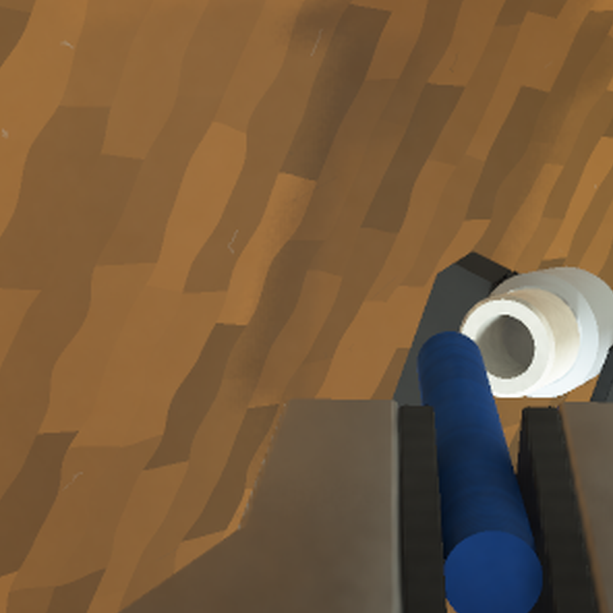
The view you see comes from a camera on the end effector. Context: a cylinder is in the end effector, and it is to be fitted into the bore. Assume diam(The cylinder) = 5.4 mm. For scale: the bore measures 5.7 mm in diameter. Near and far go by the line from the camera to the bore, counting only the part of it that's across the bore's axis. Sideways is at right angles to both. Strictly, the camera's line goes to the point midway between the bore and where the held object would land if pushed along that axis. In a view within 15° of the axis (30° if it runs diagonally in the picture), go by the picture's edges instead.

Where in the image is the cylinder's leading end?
(449, 363)
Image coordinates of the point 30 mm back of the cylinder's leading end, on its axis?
(487, 551)
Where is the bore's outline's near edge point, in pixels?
(532, 336)
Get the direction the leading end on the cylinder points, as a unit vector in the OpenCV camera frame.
[0.01, -0.11, 0.99]
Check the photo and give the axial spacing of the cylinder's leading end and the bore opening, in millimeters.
10.5 mm
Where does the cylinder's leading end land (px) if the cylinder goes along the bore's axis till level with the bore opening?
(489, 349)
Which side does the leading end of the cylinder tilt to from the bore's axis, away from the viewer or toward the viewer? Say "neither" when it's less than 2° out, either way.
away
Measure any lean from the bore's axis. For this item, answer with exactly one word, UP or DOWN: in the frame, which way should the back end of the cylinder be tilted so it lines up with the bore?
UP
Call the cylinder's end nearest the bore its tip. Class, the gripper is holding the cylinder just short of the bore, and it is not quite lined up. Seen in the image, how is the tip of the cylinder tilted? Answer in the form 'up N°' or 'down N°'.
up 20°
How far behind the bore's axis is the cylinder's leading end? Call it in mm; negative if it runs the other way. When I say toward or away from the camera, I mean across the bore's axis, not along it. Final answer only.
1.4
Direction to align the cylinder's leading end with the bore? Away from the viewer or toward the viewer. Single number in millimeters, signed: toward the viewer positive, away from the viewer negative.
1.4
